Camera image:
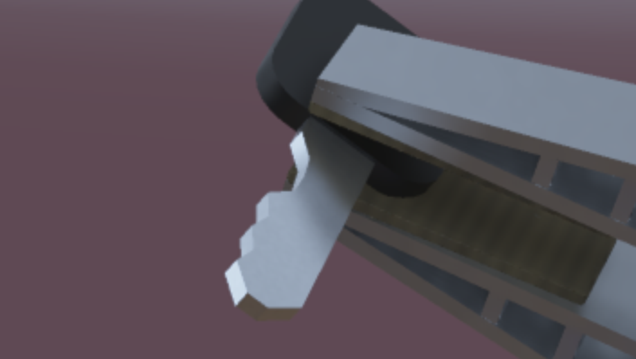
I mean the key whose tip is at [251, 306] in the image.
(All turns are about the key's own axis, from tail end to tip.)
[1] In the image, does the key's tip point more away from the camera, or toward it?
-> Toward
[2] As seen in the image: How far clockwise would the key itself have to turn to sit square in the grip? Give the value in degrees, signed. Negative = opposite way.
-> -19.0
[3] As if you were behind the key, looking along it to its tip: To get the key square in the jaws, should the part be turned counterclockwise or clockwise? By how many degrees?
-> 19.0 deg clockwise
